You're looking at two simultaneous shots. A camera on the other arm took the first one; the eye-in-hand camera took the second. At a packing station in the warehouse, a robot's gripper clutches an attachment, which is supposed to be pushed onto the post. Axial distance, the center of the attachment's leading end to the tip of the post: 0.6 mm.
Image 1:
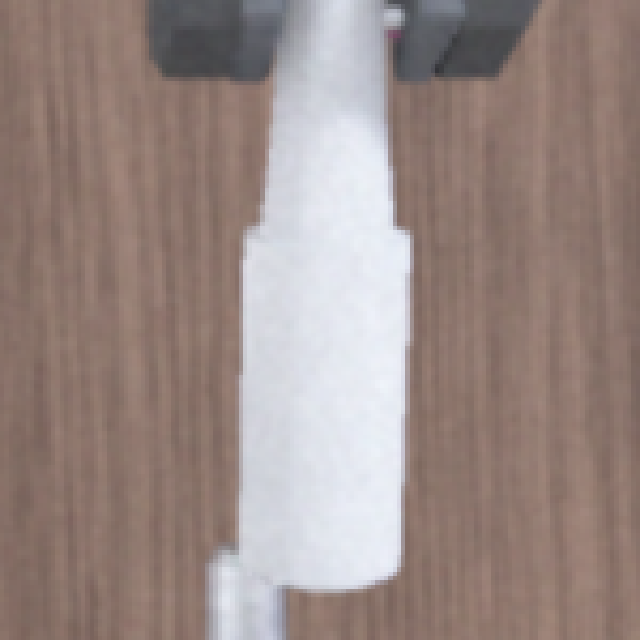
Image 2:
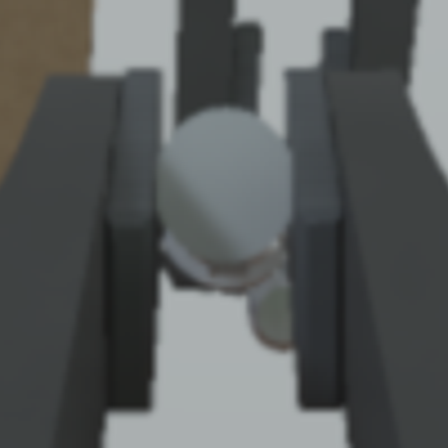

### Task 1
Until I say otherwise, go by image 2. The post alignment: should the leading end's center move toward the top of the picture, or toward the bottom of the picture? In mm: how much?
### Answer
Down, 6.4 mm
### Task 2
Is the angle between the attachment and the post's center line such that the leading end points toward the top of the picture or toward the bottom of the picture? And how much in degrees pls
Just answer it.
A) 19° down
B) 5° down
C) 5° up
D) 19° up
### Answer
B
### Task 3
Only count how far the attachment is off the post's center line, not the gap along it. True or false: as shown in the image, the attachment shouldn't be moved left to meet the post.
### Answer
True
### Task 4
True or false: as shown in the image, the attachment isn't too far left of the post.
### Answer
False
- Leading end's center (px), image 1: (318, 563)
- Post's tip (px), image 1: (247, 547)
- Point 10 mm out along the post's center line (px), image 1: (248, 386)
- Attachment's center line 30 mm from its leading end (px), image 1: (331, 53)
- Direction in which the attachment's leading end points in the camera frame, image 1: [-0.02, 0.99, 0.14]
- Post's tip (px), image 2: (283, 314)
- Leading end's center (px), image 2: (232, 219)
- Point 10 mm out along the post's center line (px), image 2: (286, 329)
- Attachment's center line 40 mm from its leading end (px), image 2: (226, 188)
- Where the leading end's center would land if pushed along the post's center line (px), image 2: (232, 218)
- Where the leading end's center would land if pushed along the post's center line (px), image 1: (318, 573)
